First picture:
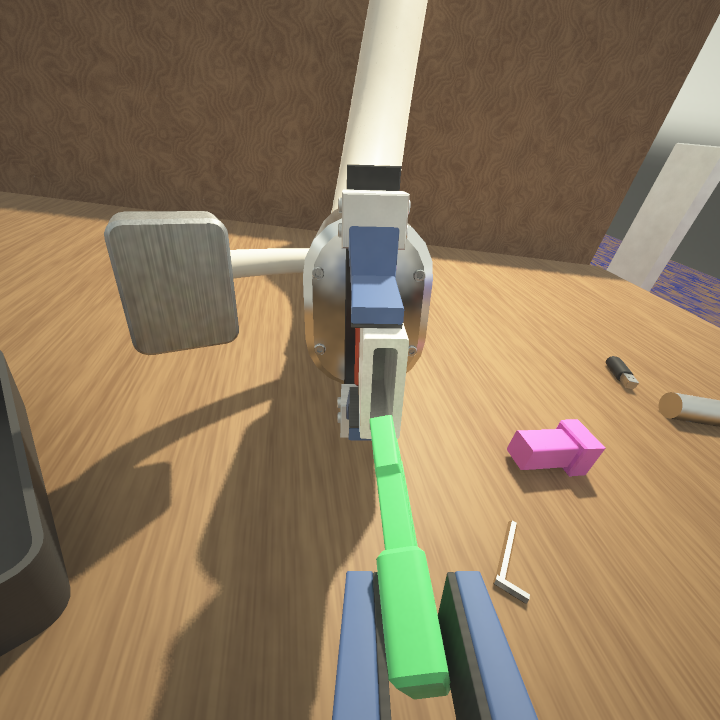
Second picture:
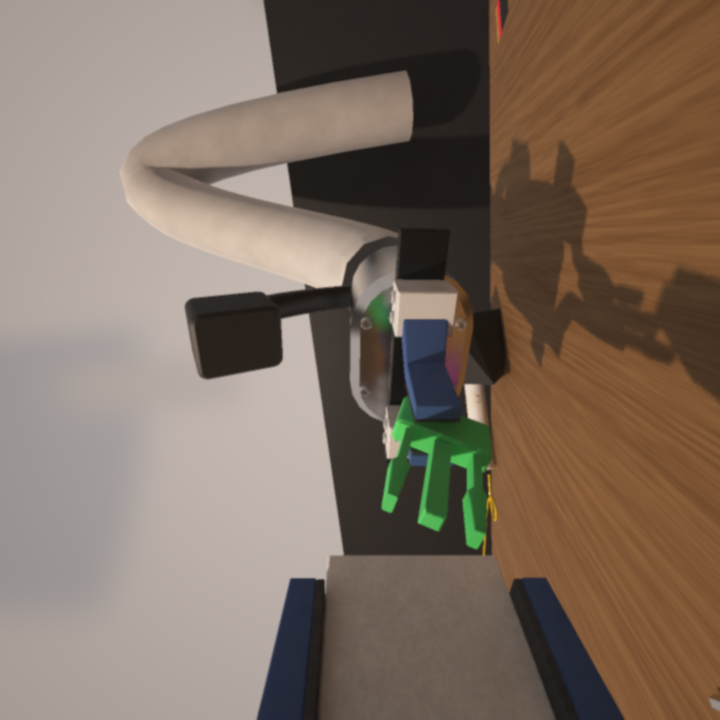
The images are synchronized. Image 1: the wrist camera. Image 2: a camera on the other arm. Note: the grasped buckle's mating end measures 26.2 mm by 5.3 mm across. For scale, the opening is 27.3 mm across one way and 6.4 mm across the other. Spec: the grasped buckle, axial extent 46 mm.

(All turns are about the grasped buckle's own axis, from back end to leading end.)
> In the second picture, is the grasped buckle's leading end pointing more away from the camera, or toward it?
Toward
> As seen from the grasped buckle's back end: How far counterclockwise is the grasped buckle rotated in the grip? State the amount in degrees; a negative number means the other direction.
13
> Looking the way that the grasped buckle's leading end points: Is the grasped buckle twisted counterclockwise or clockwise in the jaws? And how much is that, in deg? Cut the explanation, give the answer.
Counterclockwise, 13°
